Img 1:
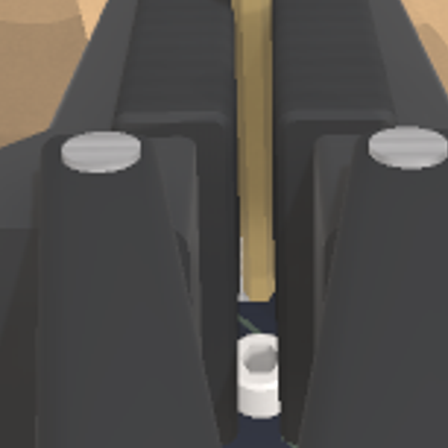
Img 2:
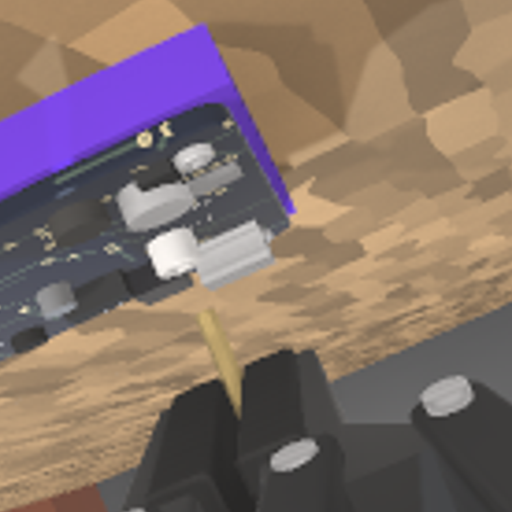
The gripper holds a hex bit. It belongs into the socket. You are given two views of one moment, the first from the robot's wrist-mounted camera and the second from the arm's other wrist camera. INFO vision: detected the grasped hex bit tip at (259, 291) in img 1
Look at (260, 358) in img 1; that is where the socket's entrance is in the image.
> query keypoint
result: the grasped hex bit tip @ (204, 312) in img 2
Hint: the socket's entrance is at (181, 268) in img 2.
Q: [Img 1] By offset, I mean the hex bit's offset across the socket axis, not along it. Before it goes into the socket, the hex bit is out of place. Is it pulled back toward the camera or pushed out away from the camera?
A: Pushed out
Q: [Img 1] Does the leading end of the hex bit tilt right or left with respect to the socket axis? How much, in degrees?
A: 0 degrees
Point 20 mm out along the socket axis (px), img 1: (258, 214)
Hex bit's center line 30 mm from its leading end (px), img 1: (252, 56)
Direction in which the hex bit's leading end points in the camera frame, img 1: [0.02, 0.76, 0.65]
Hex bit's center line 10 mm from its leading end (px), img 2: (232, 378)
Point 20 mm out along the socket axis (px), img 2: (238, 405)
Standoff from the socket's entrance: 6.2 mm
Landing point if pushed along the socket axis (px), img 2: (187, 271)
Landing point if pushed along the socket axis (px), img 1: (259, 332)
